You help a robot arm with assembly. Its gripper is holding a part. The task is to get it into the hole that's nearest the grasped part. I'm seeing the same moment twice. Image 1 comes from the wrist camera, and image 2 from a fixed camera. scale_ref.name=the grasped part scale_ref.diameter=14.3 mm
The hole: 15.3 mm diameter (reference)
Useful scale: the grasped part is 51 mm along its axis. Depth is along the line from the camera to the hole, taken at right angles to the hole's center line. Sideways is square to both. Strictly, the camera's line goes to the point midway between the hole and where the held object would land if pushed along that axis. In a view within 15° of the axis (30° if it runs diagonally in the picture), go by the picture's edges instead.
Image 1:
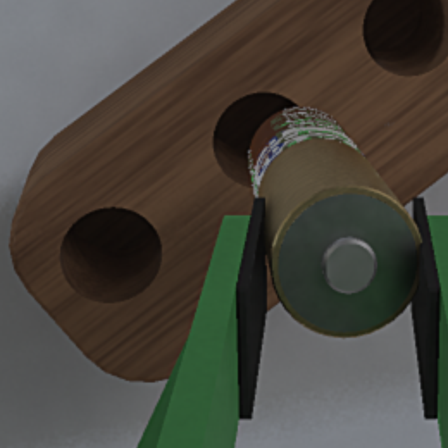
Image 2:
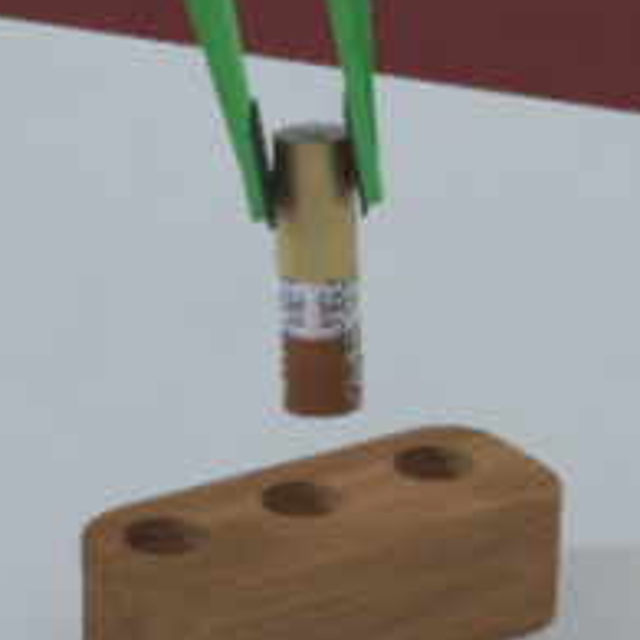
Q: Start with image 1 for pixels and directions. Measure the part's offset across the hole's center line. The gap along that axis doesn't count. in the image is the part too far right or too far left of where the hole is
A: too far right

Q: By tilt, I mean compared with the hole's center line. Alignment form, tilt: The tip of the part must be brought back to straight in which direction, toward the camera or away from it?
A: The tip must be brought back 6° toward the camera.

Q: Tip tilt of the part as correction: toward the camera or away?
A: As correction, the tip should be tilted 6° toward the camera.
